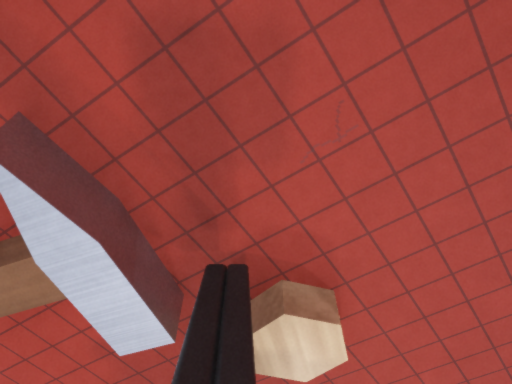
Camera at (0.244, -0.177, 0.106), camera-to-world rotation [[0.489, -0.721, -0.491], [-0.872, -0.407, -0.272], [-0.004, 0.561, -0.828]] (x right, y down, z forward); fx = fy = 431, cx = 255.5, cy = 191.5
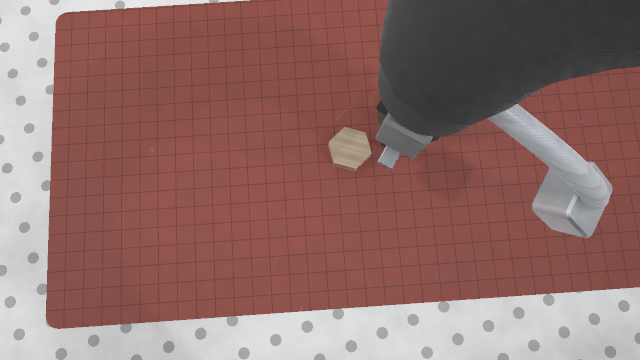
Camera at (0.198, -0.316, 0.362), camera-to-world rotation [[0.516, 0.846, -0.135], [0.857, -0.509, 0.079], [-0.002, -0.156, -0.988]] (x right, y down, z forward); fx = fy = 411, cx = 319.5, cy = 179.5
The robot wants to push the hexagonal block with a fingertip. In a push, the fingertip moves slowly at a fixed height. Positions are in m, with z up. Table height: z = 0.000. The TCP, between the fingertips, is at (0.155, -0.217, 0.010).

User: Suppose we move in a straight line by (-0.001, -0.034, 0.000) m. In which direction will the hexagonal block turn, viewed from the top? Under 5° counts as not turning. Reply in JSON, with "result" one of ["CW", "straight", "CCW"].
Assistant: {"result": "CW"}
